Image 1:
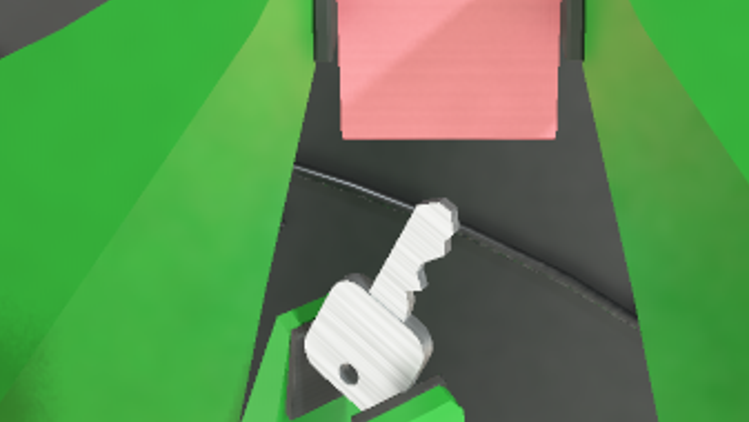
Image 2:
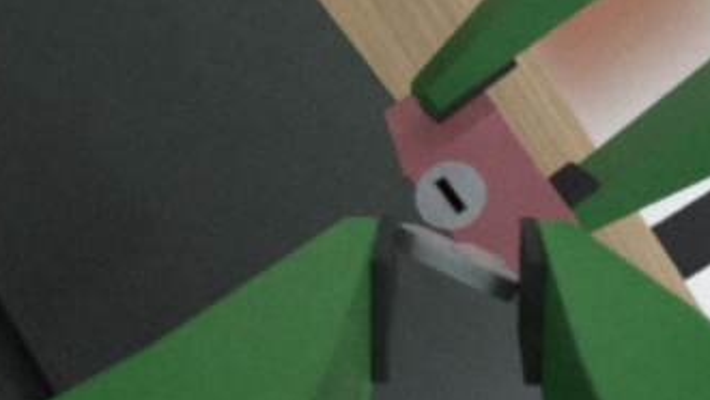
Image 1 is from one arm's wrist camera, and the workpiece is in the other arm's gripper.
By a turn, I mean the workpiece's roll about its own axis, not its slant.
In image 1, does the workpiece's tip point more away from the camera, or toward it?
Toward
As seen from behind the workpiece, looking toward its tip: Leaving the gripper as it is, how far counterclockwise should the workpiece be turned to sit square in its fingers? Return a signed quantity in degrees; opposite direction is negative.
25
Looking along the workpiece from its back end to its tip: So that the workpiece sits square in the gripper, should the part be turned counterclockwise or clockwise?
Counterclockwise
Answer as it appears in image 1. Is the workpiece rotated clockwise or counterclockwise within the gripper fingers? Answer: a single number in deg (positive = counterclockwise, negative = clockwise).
25
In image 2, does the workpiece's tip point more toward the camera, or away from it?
Away
